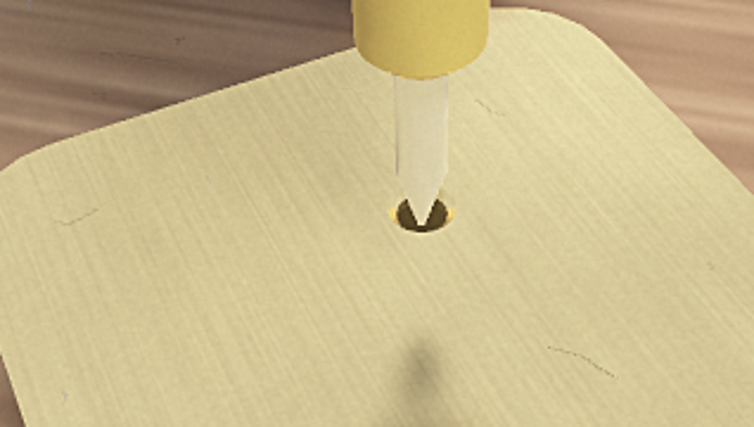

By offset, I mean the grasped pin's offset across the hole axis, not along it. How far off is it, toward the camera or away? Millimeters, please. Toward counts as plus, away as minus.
+11.5 mm
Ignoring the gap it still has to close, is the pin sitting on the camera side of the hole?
Yes
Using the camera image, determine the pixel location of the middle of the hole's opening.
(421, 207)
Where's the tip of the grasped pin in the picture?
(421, 222)
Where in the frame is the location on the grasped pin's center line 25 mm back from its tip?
(420, 31)
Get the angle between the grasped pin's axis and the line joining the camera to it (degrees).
44 degrees
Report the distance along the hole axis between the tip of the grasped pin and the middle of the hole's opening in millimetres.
9.4 mm
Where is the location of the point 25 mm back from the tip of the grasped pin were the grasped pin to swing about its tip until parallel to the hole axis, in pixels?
(420, 31)
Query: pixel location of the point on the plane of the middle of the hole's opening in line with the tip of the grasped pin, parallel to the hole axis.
(421, 282)
